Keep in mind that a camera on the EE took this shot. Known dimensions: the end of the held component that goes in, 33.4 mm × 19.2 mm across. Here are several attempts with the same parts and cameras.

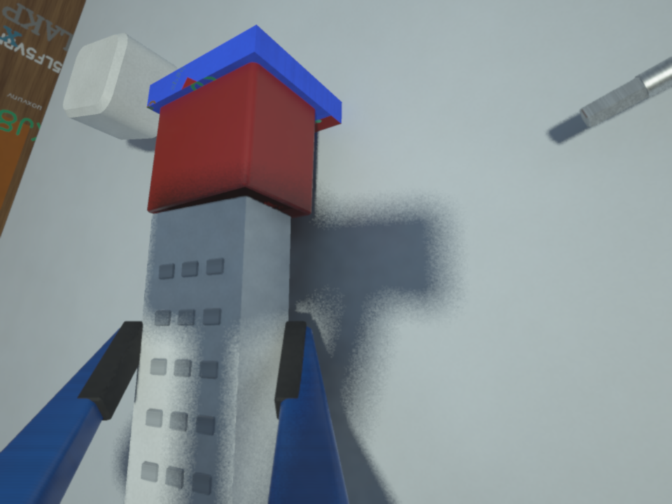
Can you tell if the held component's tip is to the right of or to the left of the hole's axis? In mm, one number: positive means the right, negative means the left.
-1.8

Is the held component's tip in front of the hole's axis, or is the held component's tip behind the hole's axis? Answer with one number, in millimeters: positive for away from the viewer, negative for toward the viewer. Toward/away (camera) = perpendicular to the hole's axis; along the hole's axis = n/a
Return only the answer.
-1.3

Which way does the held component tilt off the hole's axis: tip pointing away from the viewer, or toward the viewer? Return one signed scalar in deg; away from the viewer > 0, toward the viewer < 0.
-1

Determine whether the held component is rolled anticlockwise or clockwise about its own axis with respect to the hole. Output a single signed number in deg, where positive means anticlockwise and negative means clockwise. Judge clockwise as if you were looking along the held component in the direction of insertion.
-6
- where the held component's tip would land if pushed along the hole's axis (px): (222, 211)
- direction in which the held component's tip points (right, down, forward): [0.00, -0.98, 0.20]

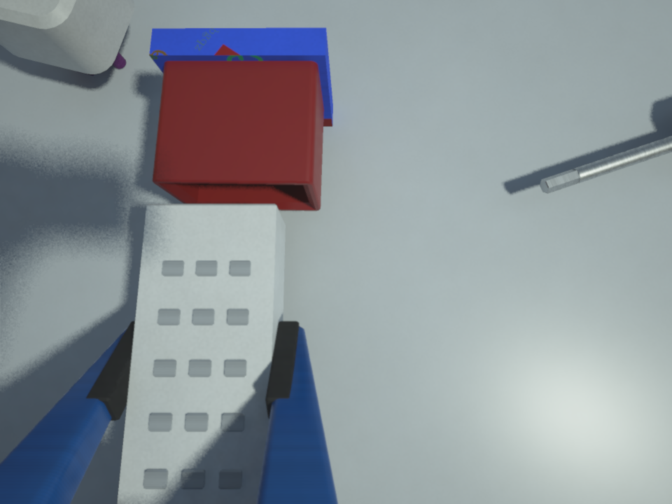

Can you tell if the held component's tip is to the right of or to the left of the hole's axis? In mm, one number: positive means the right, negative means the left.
-5.8

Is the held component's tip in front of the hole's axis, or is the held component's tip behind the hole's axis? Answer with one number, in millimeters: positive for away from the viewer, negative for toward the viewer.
3.0

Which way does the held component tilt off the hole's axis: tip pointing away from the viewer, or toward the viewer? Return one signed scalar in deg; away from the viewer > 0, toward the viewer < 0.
3

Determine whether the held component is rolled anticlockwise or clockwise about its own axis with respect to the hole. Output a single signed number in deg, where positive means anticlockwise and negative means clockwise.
-2
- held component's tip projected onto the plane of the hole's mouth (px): (223, 198)
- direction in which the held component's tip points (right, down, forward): [0.00, -0.98, 0.20]

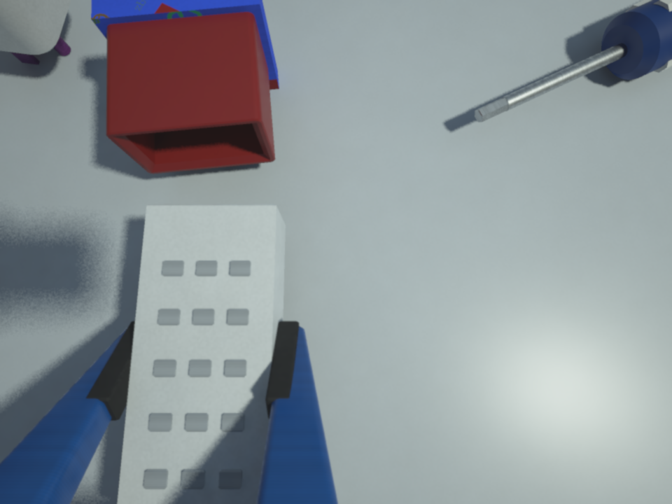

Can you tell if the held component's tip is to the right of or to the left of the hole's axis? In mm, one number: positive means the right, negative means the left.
5.3

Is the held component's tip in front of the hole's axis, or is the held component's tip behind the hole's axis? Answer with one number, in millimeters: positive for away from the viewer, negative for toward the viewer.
-1.7

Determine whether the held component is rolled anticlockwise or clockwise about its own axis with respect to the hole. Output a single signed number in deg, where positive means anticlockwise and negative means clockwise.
0
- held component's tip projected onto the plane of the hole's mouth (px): (218, 147)
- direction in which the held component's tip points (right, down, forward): [0.00, -0.98, 0.20]

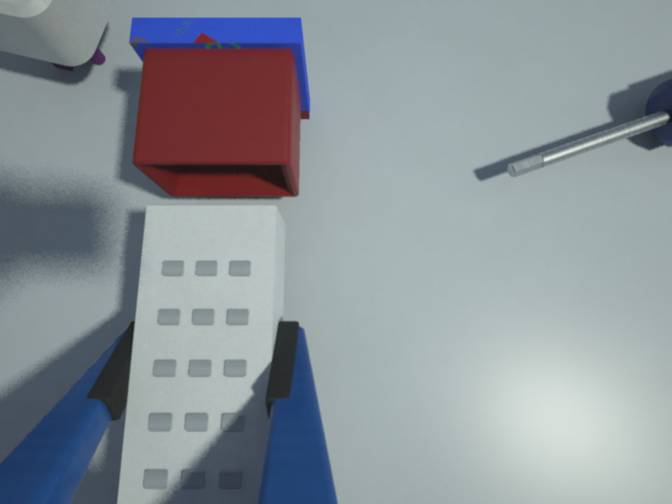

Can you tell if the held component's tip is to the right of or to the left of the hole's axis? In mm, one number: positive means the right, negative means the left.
0.0

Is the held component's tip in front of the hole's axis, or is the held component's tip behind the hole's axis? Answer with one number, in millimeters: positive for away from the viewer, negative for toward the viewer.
0.0

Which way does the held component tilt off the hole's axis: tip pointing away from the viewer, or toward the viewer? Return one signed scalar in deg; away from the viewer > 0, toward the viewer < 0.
0

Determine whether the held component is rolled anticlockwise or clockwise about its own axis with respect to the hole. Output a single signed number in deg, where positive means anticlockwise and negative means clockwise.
0
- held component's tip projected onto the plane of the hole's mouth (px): (223, 181)
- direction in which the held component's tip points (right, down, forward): [0.00, -0.98, 0.20]

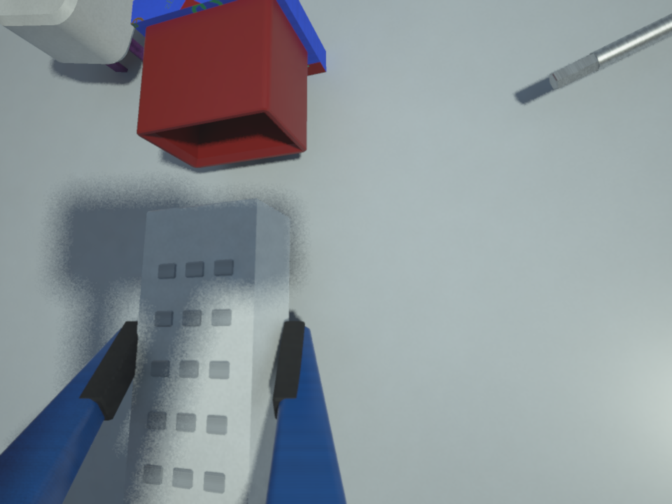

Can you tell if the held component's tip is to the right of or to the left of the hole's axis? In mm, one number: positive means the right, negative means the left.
-0.3

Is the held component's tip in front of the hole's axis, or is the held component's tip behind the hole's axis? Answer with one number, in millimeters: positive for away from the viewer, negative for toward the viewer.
0.3

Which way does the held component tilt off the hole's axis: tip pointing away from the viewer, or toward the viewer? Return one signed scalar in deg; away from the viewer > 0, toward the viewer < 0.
0

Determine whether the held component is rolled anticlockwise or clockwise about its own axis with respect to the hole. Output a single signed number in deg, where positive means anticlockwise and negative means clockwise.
0
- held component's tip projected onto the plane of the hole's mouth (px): (224, 143)
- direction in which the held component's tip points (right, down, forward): [-0.01, -0.98, 0.18]

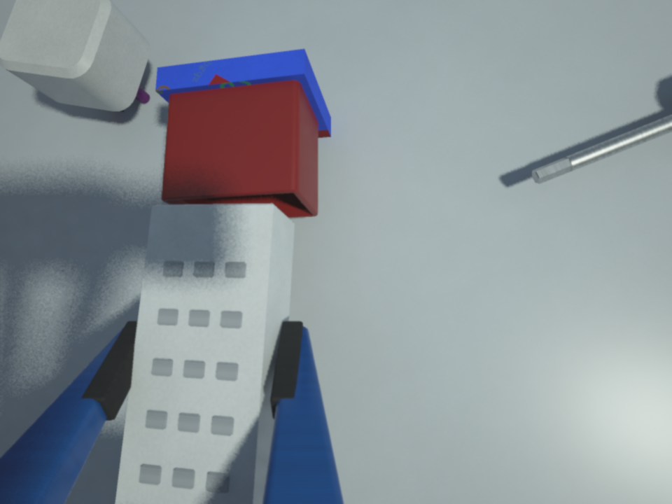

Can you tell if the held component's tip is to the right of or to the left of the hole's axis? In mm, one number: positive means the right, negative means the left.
-4.8

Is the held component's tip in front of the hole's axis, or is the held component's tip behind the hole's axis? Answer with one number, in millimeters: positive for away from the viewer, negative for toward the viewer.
-10.5

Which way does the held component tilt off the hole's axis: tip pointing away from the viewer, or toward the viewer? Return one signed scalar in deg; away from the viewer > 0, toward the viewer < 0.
-1

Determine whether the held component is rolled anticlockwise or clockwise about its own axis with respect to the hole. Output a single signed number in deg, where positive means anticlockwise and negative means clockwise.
0
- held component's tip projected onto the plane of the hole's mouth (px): (228, 197)
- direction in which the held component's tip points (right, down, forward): [0.04, -0.98, 0.17]

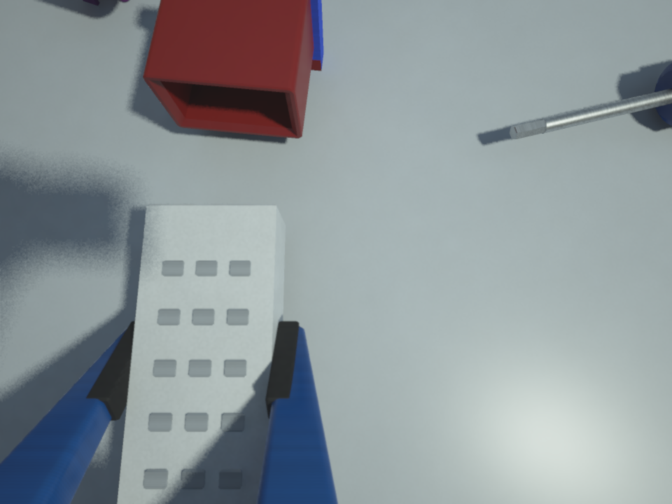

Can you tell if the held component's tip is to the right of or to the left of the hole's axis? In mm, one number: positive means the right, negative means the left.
2.7

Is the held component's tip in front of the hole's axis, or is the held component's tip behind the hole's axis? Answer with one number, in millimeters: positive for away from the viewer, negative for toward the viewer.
0.8

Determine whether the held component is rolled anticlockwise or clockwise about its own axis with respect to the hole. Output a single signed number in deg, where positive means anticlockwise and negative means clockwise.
0
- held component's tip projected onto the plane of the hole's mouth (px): (238, 114)
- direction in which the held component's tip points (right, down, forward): [0.00, -0.98, 0.20]

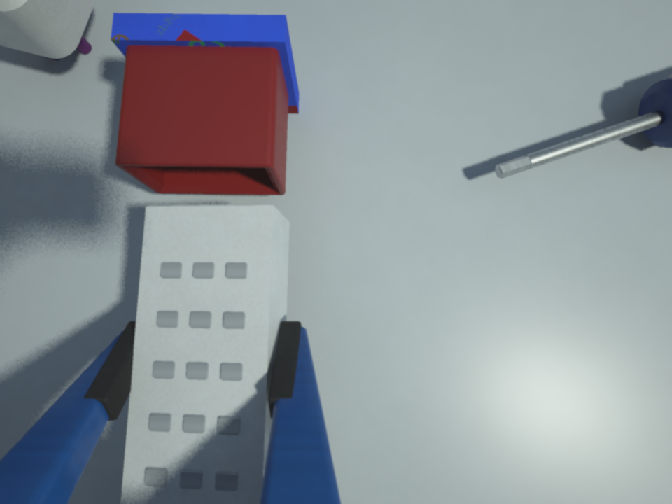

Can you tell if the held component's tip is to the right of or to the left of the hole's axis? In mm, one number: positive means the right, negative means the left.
4.3

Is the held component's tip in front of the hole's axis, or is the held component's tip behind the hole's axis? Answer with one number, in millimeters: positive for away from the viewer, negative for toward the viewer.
-3.8

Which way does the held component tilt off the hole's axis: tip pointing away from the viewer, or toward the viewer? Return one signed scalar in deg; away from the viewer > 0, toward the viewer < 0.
0

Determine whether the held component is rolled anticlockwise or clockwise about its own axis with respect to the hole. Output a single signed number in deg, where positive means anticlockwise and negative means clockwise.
6
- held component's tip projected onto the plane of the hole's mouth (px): (224, 179)
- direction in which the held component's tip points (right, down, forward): [0.01, -0.99, 0.15]
